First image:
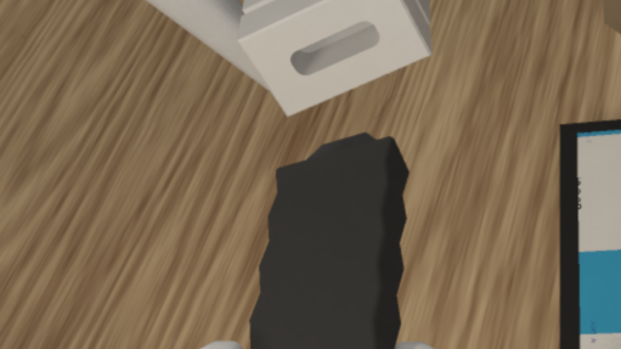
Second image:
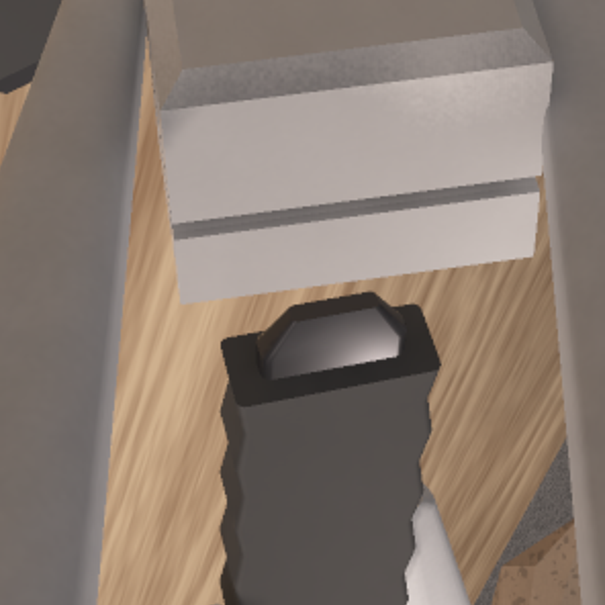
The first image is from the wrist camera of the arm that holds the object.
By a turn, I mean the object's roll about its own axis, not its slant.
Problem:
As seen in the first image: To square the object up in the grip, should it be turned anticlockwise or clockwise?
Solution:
clockwise
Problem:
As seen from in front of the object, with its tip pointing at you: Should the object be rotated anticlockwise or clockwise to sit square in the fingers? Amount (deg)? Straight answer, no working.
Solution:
23.2 deg anticlockwise
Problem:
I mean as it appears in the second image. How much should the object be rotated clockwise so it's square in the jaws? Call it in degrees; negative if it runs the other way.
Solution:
-23.2
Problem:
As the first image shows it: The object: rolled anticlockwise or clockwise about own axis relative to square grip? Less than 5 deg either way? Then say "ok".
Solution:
anticlockwise
